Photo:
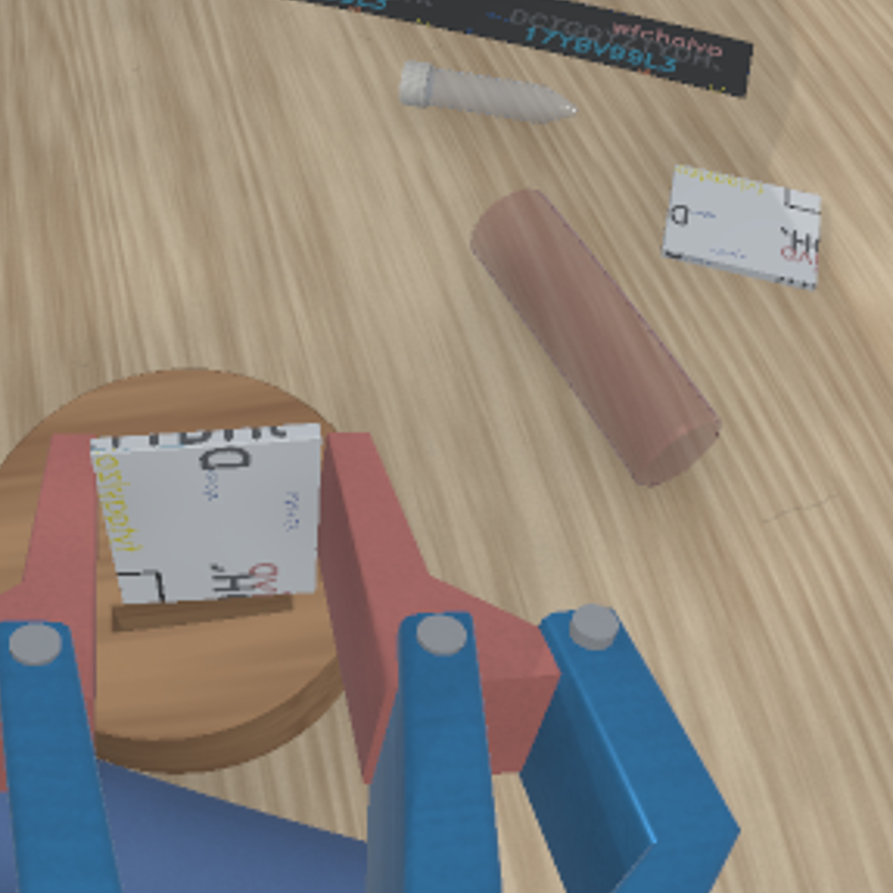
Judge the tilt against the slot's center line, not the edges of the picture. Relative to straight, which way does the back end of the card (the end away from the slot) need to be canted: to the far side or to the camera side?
Camera side
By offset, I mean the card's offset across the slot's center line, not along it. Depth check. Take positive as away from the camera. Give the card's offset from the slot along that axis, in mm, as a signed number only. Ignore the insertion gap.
-8
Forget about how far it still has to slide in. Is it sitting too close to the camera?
Yes
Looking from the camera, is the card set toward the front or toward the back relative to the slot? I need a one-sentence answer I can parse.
It is set toward the front.
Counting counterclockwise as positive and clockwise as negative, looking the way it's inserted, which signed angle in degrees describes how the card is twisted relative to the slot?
-2°
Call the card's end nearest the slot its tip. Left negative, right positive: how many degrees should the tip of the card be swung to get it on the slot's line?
6°
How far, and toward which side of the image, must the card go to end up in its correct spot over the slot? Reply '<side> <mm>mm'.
left 3mm
